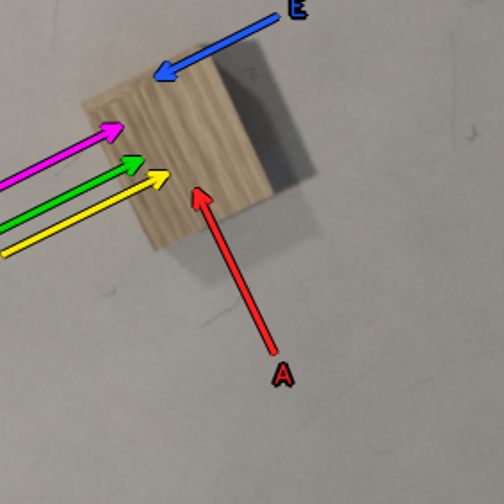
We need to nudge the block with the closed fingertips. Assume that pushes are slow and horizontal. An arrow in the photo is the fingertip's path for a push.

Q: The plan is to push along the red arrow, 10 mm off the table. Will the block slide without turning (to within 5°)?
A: Yes
